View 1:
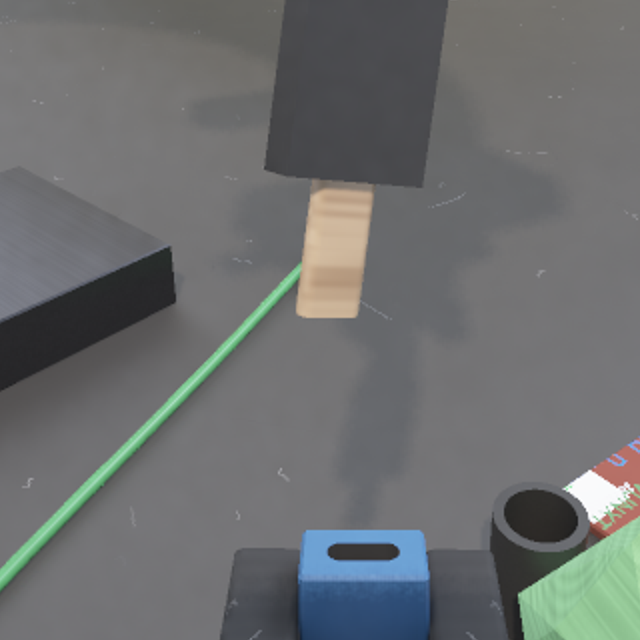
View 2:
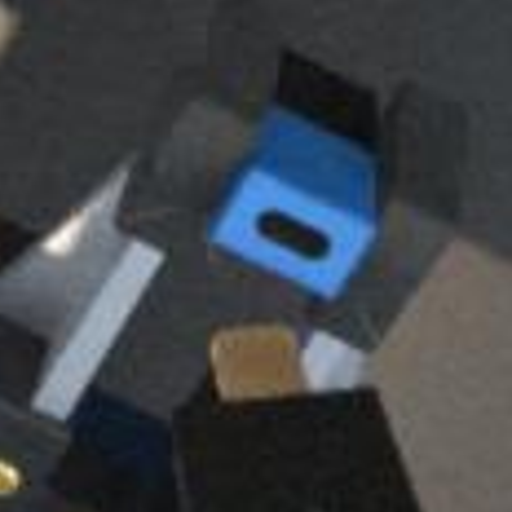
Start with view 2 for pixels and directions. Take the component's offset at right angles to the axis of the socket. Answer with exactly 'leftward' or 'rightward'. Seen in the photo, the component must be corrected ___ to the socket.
rightward
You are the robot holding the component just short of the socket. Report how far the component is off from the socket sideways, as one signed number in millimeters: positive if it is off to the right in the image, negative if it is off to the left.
-3 mm
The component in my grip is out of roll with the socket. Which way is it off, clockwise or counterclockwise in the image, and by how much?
Counterclockwise, by 30°.
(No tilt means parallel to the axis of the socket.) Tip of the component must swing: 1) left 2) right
2
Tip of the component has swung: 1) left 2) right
1
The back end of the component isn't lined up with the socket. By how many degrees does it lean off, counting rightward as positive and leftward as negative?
+10°
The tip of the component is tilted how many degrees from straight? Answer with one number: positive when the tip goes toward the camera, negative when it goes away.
-4°
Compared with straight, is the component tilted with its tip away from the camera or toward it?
It's tilted with its tip away from the camera.
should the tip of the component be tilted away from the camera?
no
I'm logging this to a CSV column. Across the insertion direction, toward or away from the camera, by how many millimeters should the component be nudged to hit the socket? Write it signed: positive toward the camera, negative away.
-3
